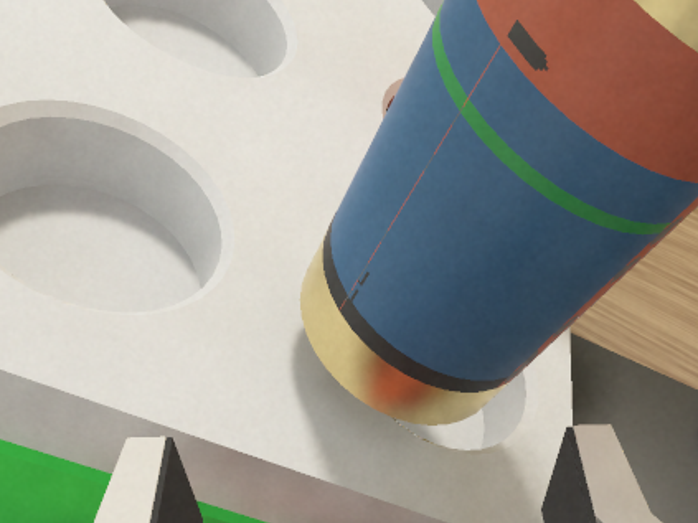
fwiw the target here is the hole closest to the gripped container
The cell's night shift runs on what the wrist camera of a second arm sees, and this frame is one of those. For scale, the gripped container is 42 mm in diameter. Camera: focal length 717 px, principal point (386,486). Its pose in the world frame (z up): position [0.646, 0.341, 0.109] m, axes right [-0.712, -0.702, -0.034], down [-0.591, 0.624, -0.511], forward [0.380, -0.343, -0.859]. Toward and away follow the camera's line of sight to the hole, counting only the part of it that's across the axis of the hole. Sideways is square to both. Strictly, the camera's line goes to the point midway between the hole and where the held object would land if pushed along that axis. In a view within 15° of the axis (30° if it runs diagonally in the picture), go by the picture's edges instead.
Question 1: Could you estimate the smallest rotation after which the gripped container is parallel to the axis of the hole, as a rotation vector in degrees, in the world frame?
[2, -1, 0]

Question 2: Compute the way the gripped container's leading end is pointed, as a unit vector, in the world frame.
[0.37, 0.27, -0.89]

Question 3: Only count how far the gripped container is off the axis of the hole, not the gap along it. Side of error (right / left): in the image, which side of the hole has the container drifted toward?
Left

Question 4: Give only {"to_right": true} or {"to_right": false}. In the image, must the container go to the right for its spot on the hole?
{"to_right": true}

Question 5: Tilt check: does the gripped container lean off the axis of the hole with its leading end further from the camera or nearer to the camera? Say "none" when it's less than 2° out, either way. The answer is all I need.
none

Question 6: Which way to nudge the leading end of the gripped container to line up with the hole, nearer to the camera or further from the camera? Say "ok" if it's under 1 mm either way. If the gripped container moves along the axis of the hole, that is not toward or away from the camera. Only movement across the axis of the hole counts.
Further

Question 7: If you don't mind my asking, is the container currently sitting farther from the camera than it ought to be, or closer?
closer

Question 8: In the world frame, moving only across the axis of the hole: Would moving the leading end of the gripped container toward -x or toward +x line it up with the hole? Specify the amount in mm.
-x, 4 mm
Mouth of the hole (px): (446,352)
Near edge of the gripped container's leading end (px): (349,390)
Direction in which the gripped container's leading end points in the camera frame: [-0.42, 0.41, 0.81]

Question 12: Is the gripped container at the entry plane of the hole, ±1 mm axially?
No
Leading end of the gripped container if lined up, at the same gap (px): (470,326)
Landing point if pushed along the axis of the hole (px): (378,361)
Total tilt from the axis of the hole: 2°
